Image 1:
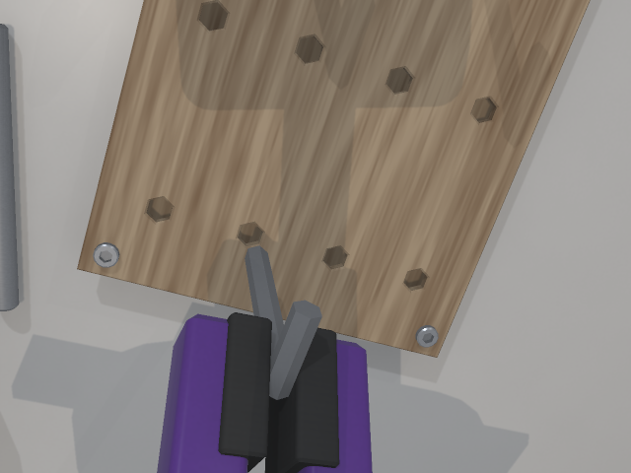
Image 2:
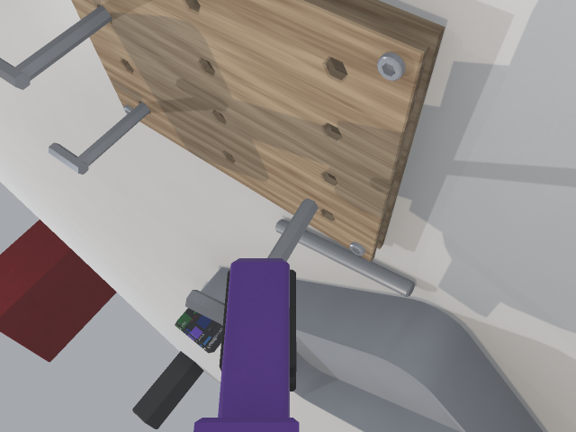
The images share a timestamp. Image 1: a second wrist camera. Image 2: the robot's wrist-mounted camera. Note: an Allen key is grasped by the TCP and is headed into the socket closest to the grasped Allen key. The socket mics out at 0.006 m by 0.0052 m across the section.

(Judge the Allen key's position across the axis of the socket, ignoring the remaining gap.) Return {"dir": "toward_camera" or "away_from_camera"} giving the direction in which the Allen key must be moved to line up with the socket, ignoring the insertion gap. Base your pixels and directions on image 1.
{"dir": "toward_camera"}
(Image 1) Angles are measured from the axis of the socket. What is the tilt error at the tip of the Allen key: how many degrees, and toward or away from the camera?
10° toward the camera
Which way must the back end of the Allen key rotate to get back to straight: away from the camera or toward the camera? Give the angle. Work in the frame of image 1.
Toward the camera, 10°
